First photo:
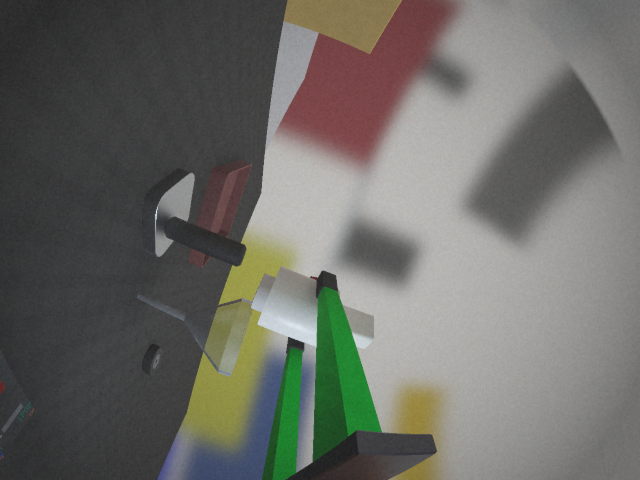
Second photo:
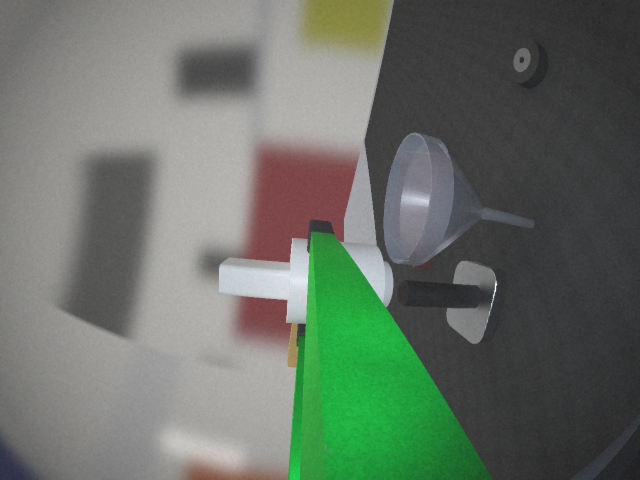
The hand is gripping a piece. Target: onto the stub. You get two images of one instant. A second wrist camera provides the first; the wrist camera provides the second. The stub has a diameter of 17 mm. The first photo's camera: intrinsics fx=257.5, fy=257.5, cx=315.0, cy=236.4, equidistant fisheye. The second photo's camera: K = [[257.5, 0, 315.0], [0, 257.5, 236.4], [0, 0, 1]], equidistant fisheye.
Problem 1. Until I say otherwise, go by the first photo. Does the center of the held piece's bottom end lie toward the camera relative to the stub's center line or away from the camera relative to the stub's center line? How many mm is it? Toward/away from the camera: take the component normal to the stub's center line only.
6.3 mm toward
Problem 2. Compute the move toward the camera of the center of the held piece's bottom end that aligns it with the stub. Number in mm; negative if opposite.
-6.3
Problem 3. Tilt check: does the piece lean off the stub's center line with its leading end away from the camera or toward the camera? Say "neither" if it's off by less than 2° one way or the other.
Away
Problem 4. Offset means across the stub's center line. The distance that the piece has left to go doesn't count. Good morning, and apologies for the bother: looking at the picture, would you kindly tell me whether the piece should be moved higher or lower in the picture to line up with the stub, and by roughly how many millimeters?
Higher, by 18.7 mm
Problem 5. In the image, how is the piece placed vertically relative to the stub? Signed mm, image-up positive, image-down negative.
-18.7 mm
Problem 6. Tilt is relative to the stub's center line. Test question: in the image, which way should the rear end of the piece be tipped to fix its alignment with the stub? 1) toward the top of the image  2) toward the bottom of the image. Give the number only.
1
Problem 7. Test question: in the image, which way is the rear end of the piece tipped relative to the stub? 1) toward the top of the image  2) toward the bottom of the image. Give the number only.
2
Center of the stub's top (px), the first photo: [243, 256]
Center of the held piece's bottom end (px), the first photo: [257, 290]
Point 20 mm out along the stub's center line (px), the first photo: [269, 266]
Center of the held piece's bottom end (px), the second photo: [383, 285]
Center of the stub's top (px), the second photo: [400, 292]
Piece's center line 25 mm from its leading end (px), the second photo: [340, 283]
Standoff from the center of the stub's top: 18.0 mm
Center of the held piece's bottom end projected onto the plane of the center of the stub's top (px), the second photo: [413, 287]
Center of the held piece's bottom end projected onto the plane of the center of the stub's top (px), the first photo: [233, 281]
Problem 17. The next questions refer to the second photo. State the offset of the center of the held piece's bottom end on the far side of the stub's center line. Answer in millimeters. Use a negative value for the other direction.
-19.4
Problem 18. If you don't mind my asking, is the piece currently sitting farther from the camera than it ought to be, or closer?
closer
